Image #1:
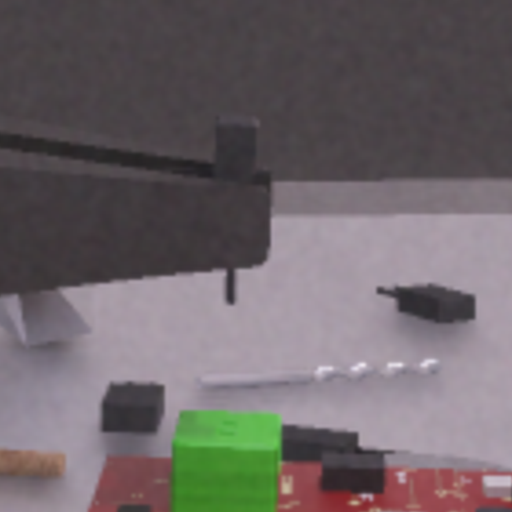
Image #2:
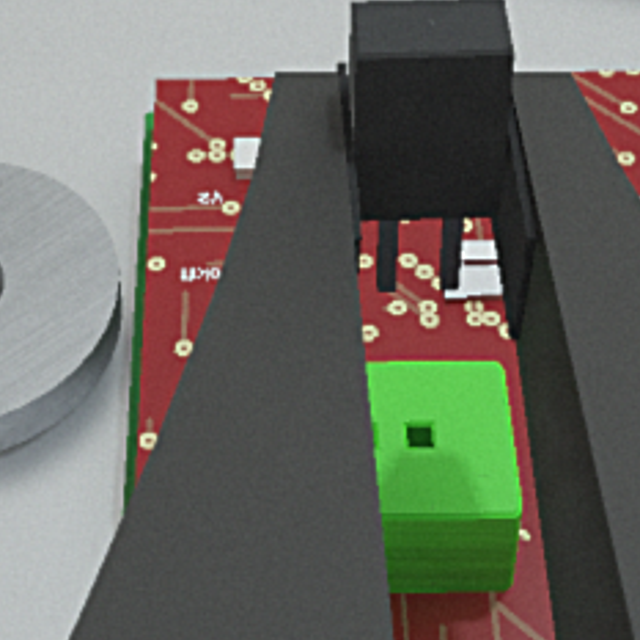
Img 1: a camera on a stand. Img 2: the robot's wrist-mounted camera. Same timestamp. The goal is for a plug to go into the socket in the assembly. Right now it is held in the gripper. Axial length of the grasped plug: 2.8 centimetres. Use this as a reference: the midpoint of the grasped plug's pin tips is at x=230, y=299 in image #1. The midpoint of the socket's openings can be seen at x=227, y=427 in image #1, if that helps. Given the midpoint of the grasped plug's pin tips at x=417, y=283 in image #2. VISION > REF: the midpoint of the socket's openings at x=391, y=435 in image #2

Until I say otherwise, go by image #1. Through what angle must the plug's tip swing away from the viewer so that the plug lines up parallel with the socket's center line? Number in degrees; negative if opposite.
0
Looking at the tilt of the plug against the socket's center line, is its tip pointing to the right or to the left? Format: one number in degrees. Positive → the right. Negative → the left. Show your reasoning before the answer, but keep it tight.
Tip at x=230, y=299
20 mm back along its center line: x=234, y=173
If it were straight, that would be at x=234, y=173
The difference has a component of 0.0 px to the left
At about 6.53 px/mm, that's 0.0 / 6.53 = 0.0 mm
Its rear end leans asin(0.0 / 20) = 0° that way
Answer: 0
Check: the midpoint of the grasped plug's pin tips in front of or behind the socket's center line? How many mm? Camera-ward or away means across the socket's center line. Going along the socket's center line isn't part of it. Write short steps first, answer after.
Image #1: tip at x=230, y=299, socket at x=227, y=427
Image #2: tip at x=417, y=283, socket at x=391, y=435
Let g be the gap along the axis, d the offset away from image #1's camera, and s the offset to the right in image #1
s ≈ -0.4 mm
In image #1 it looks 19.9 mm out along the axis: 0.97 g + 0.25 d = 19.9
In image #2 it looks 1.6 mm across the axis (right is positive): -0.99 d - 0.13 s = 1.6
Solving: g = 20.9 mm, d = -1.6 mm
Answer: In front, 1.6 mm
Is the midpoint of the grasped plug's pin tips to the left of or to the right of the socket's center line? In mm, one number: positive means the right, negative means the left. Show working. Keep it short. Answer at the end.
Tip at x=230, y=299, socket at x=227, y=427
Gap along the axis ≈ 21.0 mm
Pushed straight in, it lands at x=225, y=429
Its miss has a component of 2.3 px to the left
Scale that way ≈ 6.37 px/mm
Offset = 2.3 / 6.37 = 0.4 mm
Answer: -0.4
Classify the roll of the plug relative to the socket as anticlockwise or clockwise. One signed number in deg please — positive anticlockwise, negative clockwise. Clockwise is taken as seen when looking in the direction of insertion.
1
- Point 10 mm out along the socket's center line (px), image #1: x=230, y=365
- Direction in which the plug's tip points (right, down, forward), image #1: [-0.05, 0.98, 0.21]
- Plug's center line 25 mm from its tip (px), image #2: x=429, y=58
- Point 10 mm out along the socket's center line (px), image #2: x=394, y=365
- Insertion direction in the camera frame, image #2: [0.04, 0.77, 0.64]
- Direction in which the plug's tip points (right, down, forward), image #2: [0.04, 0.77, 0.64]
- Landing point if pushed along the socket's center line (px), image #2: x=409, y=438
